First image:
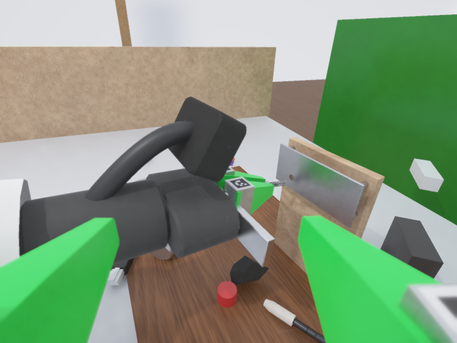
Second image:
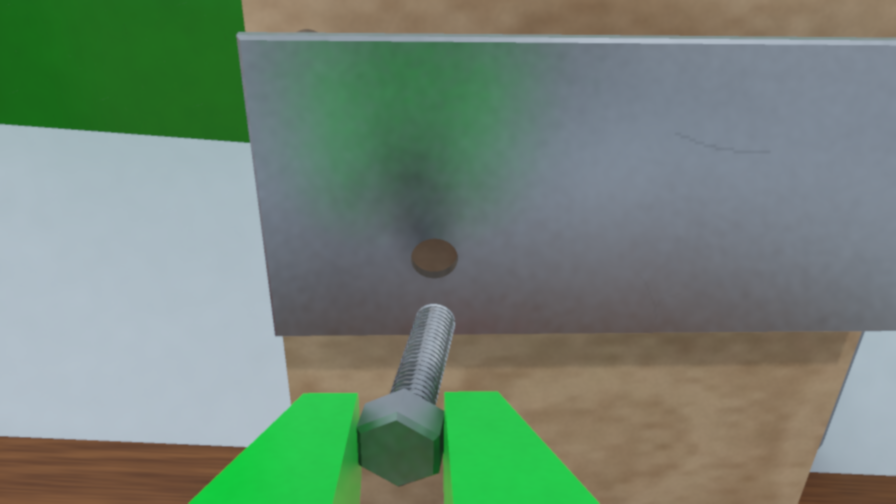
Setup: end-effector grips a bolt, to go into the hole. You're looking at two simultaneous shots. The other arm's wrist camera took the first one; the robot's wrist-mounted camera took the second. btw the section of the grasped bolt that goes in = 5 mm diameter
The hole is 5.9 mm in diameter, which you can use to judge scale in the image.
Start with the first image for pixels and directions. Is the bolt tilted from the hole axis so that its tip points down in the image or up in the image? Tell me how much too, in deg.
Down, 10°

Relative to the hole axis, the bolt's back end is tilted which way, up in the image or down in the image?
Up
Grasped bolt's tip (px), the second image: [435, 320]
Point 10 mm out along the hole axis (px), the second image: [436, 305]
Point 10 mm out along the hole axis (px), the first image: [283, 180]
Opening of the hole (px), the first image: [291, 177]
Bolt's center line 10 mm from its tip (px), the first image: [276, 184]

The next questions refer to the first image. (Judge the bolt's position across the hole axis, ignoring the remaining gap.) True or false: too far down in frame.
True
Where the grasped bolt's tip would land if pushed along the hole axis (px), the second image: [434, 286]
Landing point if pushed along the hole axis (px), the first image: [290, 181]
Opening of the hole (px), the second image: [434, 258]

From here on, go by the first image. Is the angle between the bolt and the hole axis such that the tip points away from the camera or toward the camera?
Toward

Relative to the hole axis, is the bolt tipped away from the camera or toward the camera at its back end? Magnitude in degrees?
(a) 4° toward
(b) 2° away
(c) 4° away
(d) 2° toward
c
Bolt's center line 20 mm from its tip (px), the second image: [404, 428]
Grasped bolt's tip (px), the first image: [285, 183]

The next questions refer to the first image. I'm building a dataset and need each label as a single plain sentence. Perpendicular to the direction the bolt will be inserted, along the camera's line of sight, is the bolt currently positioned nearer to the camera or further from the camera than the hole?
It is positioned further from the camera.

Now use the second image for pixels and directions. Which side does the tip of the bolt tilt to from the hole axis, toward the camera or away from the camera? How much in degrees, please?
Away, 6°
